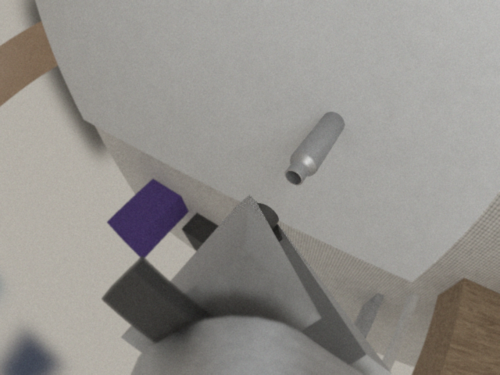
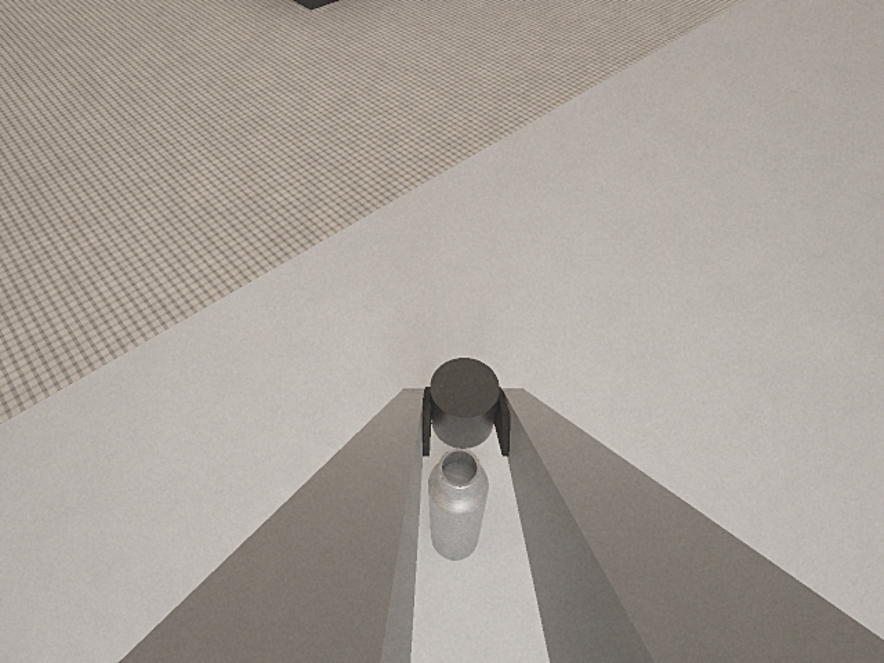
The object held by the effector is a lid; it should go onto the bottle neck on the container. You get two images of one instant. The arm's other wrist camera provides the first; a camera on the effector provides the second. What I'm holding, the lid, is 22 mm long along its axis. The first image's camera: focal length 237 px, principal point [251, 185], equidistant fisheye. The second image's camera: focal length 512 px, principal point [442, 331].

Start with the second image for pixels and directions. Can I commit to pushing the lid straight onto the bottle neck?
Yes. It's lined up and straight, so push it straight on.

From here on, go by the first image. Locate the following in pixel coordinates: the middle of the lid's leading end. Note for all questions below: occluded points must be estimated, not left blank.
[266, 213]

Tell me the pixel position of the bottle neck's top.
[293, 177]

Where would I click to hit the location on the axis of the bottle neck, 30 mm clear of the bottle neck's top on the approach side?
[274, 202]

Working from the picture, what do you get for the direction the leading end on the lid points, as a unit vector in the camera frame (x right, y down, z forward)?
[0.57, -0.64, 0.51]

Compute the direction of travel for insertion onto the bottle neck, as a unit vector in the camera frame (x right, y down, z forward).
[0.57, -0.64, 0.51]

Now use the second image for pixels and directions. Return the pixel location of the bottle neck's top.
[459, 467]

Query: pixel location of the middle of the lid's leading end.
[462, 419]

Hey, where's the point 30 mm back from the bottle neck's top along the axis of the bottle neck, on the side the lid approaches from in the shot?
[461, 434]

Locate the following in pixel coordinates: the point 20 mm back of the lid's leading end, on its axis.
[464, 389]

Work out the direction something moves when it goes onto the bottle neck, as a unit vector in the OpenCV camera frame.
[0.00, 0.60, 0.80]

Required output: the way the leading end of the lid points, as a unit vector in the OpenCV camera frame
[0.00, 0.60, 0.80]

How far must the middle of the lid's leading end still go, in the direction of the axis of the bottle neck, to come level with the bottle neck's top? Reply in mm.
41.5 mm

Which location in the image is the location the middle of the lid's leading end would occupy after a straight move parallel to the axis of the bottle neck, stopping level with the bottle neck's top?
[459, 467]

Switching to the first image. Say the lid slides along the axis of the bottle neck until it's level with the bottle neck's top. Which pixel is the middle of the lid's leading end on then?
[293, 177]
